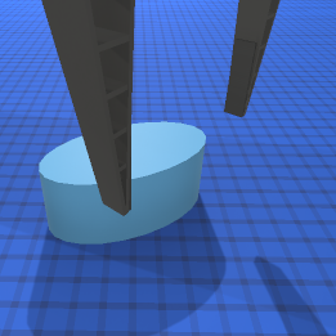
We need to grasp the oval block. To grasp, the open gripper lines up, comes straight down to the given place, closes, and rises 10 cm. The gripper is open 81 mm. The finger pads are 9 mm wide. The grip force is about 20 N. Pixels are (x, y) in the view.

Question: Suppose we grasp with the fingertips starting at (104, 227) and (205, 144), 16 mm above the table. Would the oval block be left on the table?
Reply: Yes
